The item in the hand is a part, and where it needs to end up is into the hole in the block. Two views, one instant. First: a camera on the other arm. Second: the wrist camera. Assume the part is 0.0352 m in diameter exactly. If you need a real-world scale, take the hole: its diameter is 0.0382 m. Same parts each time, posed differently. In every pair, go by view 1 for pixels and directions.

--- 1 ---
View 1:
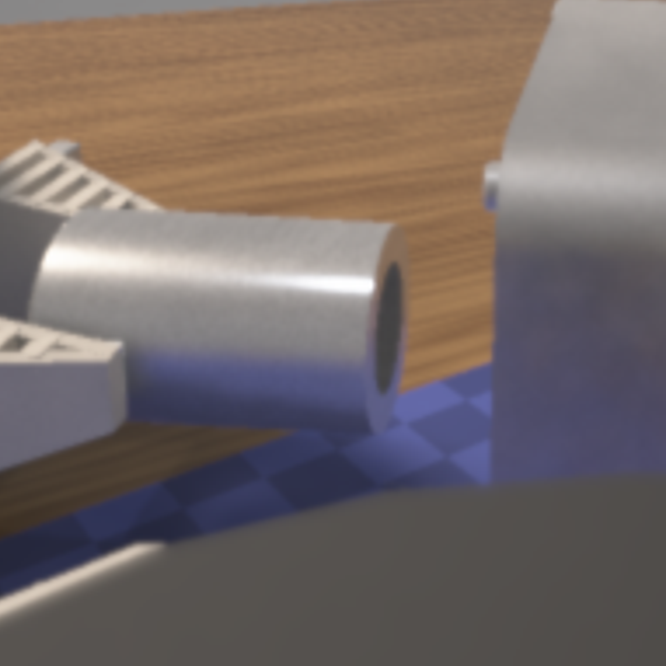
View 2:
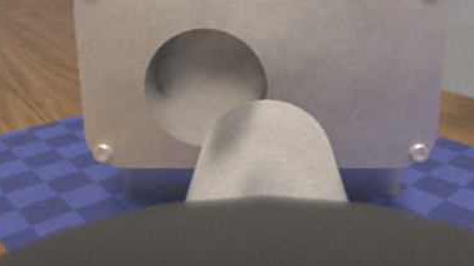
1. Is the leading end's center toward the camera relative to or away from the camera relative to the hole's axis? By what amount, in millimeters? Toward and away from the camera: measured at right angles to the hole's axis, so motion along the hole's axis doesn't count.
Toward, 12 mm
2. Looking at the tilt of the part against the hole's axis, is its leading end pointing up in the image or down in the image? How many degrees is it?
0°
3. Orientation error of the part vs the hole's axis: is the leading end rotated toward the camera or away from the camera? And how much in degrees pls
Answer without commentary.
0°
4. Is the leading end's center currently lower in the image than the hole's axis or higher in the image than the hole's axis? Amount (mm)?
Lower, 20 mm

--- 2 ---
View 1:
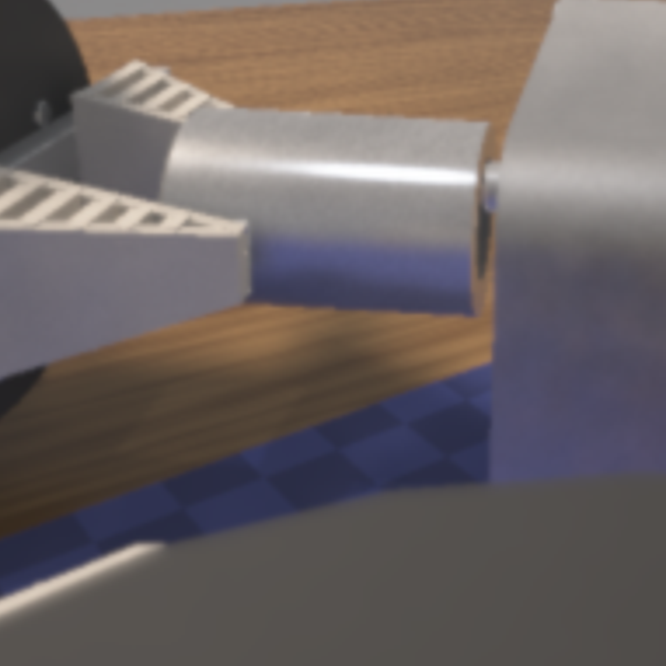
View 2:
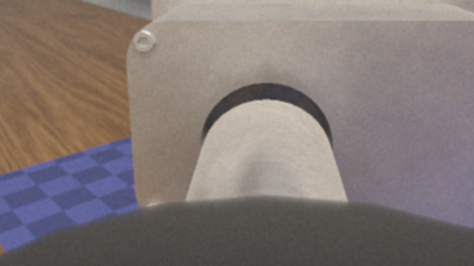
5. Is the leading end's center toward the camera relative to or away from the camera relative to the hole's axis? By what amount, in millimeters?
0 mm
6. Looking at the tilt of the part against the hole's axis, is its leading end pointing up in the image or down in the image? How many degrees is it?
0°
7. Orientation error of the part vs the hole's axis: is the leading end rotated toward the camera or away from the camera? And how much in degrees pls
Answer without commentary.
0°
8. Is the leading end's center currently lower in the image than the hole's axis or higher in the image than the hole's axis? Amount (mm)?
0 mm

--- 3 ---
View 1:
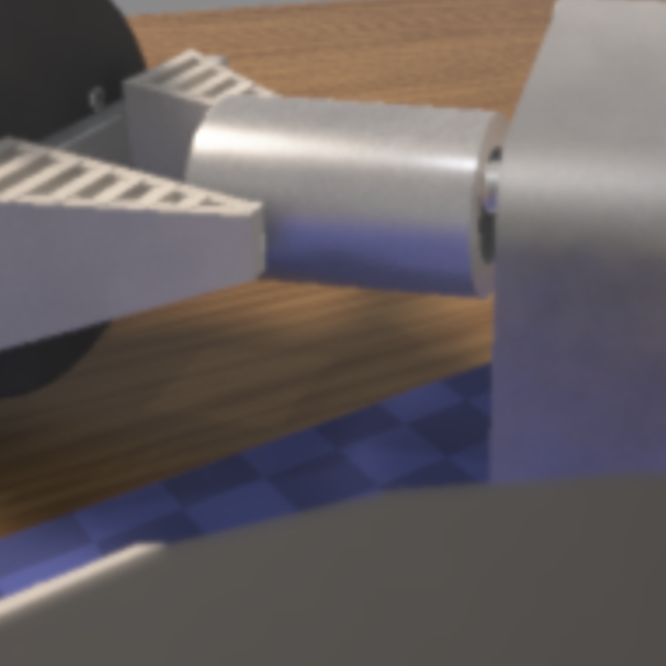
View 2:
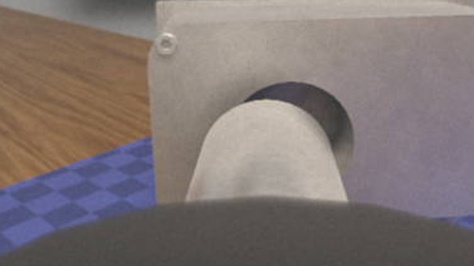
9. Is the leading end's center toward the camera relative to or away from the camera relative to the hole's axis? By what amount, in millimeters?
Away, 7 mm
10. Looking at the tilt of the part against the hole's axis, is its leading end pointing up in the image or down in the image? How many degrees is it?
Down, 1°
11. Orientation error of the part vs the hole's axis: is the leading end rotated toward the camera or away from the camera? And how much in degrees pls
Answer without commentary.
Toward, 6°
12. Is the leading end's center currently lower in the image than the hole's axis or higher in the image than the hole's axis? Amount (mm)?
Higher, 3 mm

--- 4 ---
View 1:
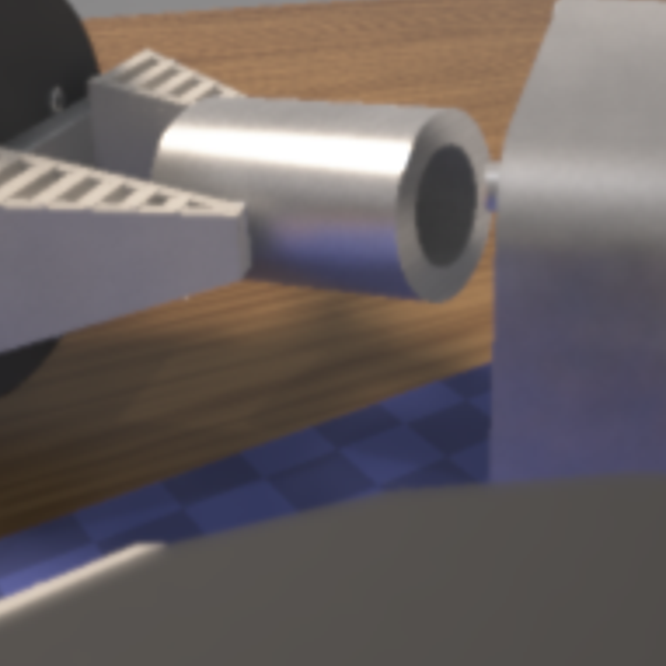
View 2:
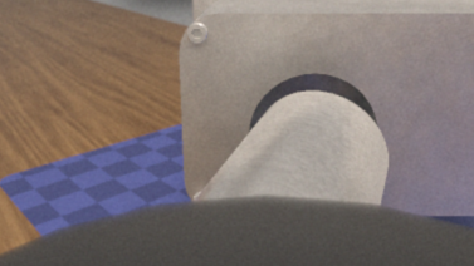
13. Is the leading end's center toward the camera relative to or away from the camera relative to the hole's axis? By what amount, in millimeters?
Toward, 1 mm
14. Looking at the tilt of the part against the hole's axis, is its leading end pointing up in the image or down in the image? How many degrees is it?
Down, 2°
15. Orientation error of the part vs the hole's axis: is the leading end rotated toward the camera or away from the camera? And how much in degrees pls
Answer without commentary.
Toward, 20°
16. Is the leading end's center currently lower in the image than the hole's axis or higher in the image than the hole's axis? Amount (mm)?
Higher, 2 mm

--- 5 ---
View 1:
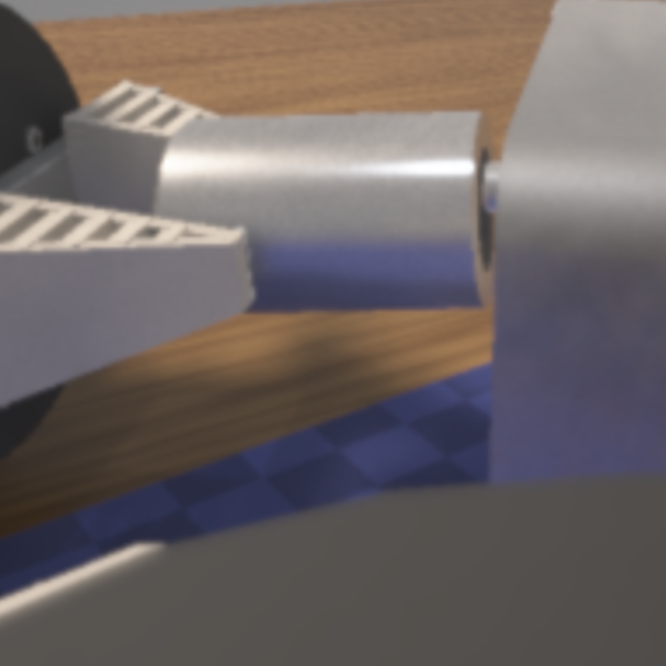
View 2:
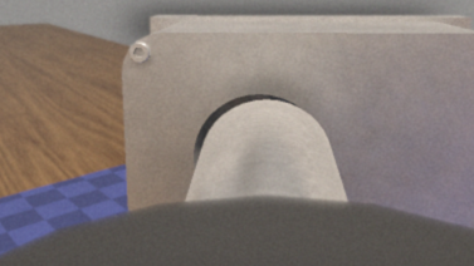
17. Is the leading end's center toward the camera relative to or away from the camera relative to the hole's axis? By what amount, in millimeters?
Toward, 3 mm
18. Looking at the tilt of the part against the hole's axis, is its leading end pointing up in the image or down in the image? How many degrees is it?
Up, 4°
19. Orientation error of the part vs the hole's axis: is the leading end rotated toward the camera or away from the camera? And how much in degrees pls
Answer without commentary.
Toward, 1°
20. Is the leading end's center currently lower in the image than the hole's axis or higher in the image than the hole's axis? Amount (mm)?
Higher, 2 mm
